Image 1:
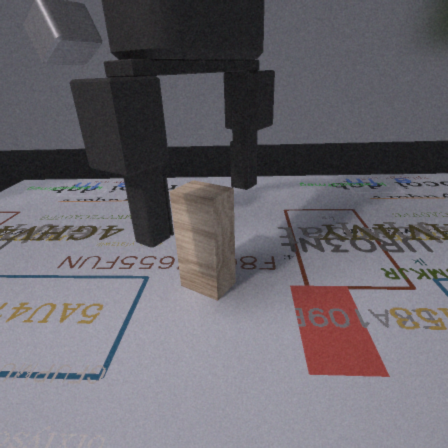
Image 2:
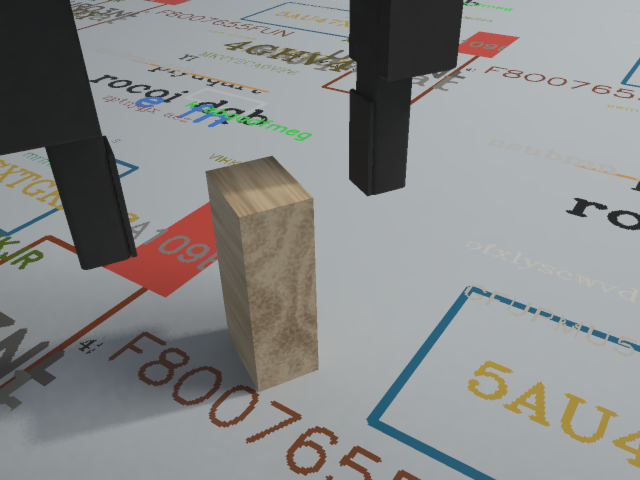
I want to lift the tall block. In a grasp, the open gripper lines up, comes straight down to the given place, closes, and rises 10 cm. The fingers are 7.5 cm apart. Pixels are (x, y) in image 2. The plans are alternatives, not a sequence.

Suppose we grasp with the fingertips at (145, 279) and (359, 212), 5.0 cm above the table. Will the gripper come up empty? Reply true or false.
false

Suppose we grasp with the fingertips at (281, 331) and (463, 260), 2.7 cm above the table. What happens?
A finger hits the tall block on the way in.

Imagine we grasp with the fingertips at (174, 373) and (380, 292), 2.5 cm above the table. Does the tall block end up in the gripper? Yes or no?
Yes

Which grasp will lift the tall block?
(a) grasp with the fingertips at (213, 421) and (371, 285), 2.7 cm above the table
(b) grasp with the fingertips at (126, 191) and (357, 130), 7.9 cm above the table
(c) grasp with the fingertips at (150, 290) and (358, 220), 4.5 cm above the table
(c)

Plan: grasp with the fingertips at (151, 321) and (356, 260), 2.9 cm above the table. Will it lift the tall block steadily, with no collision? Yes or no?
Yes

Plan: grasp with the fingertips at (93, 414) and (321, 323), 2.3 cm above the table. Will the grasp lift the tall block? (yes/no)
no

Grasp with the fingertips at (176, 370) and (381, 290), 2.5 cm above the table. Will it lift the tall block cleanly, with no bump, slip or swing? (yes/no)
yes

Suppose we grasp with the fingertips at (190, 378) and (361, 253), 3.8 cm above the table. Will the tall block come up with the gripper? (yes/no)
no

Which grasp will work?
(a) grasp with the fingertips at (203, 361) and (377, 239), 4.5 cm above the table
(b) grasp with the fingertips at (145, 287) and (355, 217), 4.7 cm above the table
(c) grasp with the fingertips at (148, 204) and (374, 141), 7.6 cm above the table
(b)
